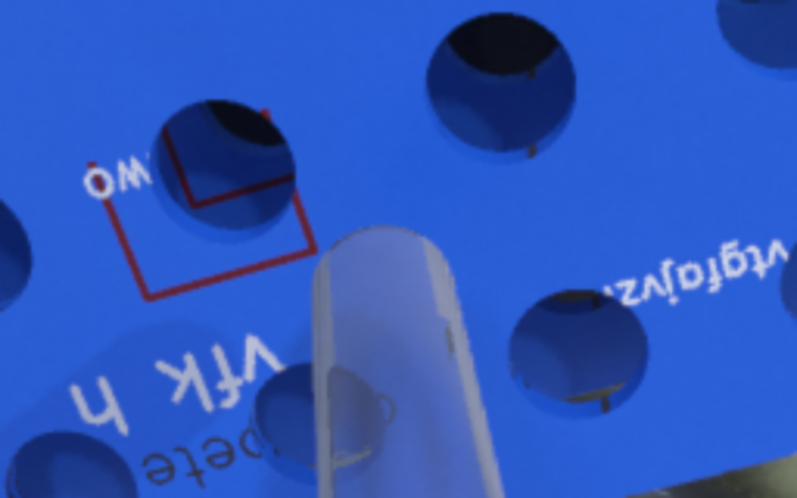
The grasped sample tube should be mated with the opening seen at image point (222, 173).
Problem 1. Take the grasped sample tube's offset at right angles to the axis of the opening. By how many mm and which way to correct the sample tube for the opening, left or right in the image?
15.3 mm left
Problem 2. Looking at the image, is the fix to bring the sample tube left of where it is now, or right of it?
The fix is to bring it left.
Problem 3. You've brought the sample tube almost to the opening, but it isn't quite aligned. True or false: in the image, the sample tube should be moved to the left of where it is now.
True
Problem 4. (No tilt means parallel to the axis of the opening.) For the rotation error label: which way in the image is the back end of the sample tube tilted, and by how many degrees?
Right, 6°
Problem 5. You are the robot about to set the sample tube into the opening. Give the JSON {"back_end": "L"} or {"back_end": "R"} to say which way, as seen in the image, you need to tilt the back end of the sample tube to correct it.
{"back_end": "L"}
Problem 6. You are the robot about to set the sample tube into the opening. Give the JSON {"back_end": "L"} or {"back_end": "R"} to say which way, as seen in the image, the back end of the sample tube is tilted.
{"back_end": "R"}
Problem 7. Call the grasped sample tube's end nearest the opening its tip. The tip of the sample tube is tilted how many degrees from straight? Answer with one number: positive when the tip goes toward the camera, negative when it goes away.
-2°
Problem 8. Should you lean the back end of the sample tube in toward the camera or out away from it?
away
